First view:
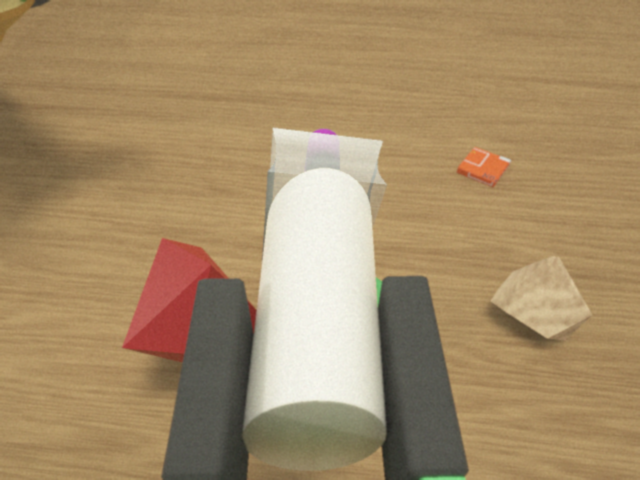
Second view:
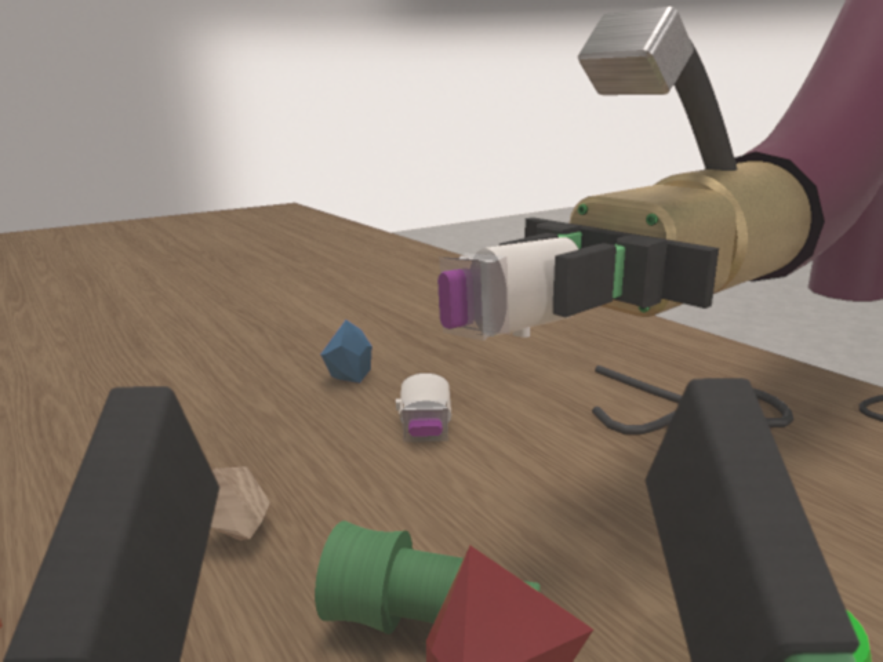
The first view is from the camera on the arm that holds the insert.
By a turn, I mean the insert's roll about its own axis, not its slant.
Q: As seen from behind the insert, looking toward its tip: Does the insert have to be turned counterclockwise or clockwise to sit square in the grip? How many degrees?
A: counterclockwise, 7°

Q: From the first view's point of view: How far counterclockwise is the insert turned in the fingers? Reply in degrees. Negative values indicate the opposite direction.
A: -7
